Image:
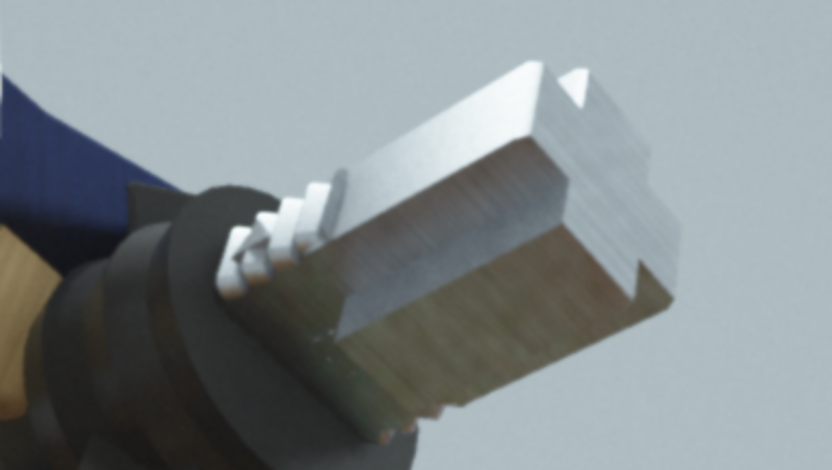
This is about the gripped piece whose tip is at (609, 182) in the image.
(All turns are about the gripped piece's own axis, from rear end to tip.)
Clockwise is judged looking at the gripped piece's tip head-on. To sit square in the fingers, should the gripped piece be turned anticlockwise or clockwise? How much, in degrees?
24 degrees anticlockwise
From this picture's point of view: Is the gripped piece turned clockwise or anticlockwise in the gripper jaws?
clockwise
